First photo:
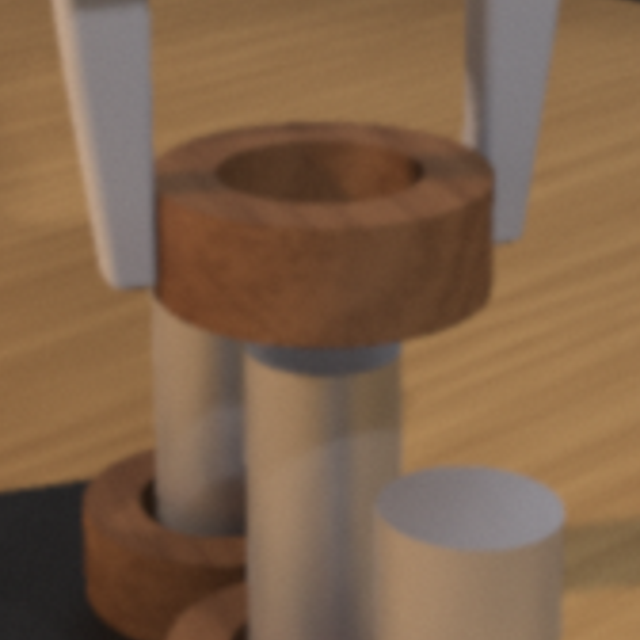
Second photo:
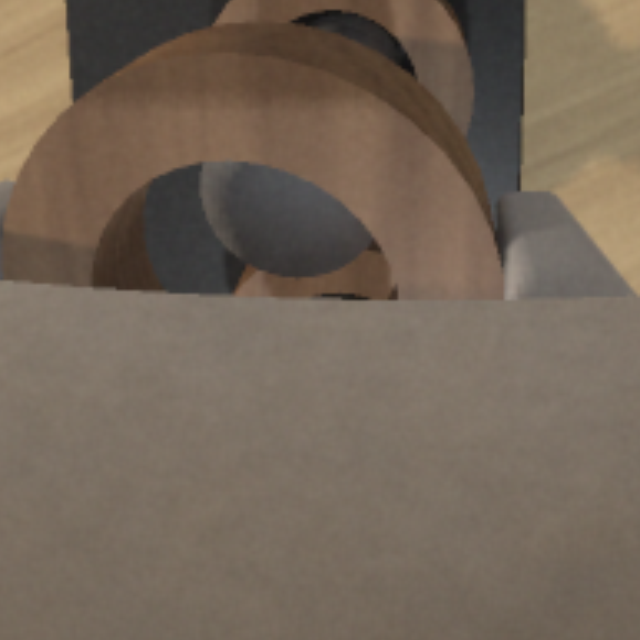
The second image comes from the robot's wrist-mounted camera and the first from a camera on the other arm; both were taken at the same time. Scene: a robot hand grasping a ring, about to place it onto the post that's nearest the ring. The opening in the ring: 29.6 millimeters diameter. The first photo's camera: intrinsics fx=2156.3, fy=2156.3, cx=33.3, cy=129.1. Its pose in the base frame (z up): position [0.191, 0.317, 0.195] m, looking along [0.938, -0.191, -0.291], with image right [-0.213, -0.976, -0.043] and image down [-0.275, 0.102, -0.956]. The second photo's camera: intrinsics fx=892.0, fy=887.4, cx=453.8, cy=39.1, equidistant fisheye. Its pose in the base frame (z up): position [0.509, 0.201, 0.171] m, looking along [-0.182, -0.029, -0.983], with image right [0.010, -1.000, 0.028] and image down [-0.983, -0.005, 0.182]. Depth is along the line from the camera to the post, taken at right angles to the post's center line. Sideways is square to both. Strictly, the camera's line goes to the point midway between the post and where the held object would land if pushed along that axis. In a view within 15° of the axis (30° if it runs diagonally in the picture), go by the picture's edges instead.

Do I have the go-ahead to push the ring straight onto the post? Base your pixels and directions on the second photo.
Yes. It's lined up and straight, so push it straight on.
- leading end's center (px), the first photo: (320, 284)
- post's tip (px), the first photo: (322, 345)
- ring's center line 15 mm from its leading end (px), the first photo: (319, 186)
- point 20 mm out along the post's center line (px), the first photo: (322, 217)
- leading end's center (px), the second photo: (270, 238)
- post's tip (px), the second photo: (291, 193)
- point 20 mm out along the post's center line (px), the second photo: (263, 262)
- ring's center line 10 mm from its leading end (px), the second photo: (254, 277)
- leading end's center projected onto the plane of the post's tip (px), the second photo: (284, 205)
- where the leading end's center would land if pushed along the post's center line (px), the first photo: (320, 350)

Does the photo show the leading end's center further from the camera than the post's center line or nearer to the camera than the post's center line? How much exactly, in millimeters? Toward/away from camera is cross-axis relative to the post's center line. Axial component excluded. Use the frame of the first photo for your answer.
nearer, 1.8 mm
